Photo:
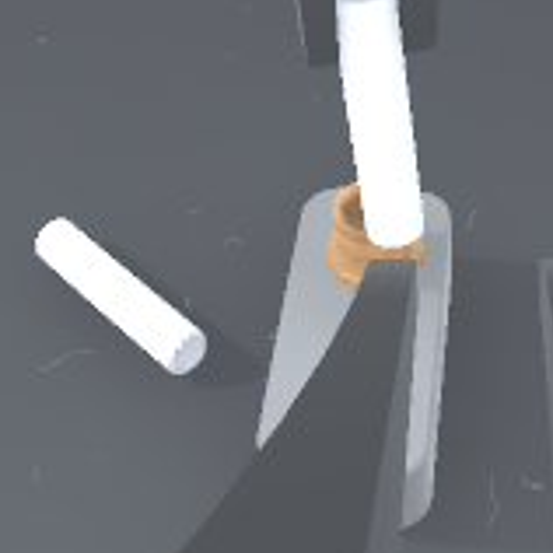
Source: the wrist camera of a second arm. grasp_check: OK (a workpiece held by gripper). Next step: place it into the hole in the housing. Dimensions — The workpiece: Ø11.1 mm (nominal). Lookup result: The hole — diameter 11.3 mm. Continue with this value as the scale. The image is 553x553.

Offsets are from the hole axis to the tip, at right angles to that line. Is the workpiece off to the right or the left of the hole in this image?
The right

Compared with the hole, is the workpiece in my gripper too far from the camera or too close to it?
It's too close to the camera.

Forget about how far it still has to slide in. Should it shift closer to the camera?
No

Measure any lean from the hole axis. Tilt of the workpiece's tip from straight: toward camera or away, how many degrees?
Toward, 11°

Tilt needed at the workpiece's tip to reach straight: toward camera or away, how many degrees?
Away, 11°

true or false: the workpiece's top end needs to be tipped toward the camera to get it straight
true

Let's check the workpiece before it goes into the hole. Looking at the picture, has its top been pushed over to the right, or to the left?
Left
